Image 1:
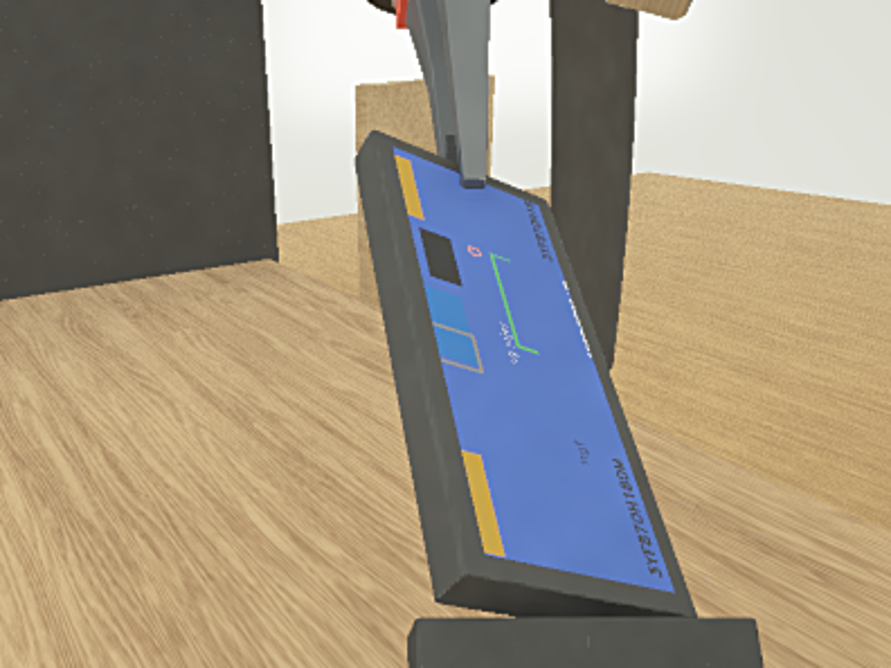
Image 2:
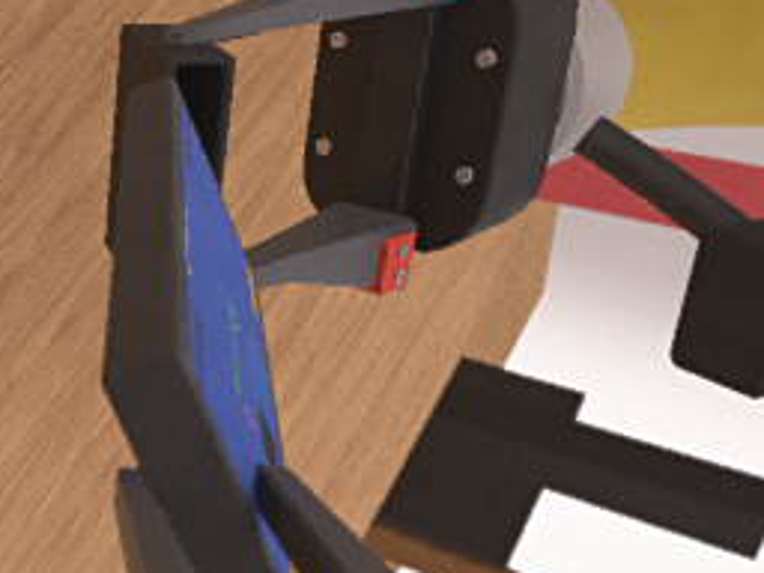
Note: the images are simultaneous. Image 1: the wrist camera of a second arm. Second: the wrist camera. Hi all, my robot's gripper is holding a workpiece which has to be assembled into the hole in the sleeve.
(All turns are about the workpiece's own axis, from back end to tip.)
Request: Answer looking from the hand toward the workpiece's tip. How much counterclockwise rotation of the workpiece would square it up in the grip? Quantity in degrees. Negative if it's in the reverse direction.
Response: -26.9

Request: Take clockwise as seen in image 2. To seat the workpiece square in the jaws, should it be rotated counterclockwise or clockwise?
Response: clockwise

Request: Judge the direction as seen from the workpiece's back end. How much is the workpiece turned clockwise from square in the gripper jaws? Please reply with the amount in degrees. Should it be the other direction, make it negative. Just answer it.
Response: -26.9

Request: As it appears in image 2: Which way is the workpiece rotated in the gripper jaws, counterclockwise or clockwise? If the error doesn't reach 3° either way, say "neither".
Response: counterclockwise
